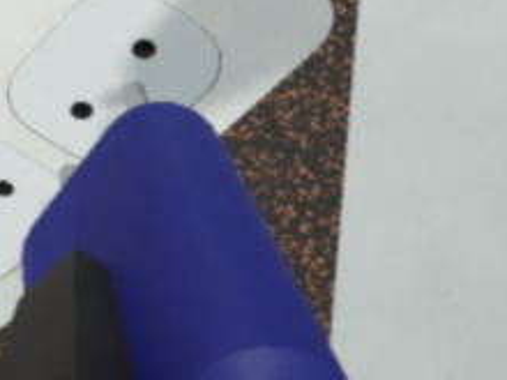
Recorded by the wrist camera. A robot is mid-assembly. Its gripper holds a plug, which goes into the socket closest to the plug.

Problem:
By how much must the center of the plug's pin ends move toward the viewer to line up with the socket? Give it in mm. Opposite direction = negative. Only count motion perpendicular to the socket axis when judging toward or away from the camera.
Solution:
+1
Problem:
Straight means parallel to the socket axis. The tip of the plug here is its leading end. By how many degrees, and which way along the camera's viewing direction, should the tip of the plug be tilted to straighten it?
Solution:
8° toward the camera
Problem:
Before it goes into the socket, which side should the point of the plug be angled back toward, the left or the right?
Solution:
It should be angled back toward the right.
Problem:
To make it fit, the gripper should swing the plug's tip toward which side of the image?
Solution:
Right
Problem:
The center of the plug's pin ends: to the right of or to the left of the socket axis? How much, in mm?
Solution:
3 mm left
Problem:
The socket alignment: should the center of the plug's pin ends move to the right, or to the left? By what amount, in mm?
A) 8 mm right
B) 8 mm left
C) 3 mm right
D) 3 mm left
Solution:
C
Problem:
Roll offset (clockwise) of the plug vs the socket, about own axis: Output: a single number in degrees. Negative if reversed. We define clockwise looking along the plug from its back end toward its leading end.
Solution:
-2
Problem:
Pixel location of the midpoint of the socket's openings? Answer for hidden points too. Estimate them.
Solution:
[112, 80]
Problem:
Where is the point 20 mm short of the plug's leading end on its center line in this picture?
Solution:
[124, 218]
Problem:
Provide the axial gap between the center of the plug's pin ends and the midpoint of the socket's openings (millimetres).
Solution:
12
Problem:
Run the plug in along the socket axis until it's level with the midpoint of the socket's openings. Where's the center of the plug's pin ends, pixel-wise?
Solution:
[98, 84]
